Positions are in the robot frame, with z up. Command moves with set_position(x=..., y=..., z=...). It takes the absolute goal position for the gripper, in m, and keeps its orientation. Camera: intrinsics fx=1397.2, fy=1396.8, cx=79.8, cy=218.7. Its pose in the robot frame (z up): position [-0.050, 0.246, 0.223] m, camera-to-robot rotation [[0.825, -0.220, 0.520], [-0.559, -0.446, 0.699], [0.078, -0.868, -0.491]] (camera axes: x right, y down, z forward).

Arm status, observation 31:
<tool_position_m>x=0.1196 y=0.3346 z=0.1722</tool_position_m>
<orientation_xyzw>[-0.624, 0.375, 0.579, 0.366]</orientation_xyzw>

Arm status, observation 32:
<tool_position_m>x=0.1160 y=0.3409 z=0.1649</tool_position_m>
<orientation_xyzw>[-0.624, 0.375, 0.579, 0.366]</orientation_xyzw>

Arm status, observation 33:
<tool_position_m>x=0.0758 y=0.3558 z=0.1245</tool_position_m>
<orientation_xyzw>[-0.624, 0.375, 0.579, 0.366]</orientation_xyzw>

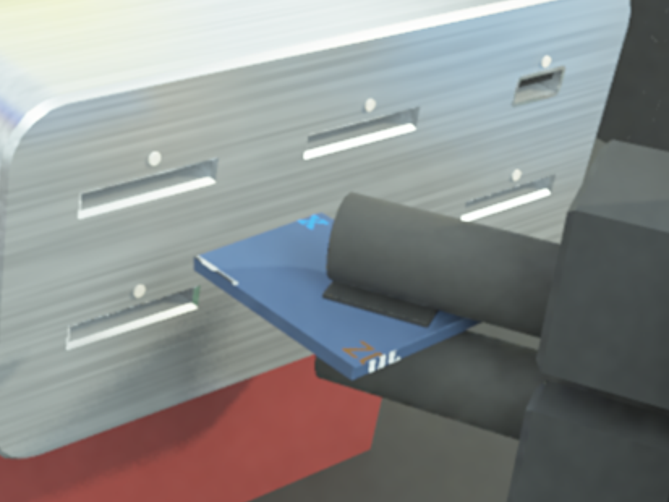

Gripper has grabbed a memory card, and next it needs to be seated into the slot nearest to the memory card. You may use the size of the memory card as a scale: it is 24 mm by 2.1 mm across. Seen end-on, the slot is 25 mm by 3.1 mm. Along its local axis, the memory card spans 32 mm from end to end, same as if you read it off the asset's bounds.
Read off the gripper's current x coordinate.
0.0758
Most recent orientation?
[-0.624, 0.375, 0.579, 0.366]
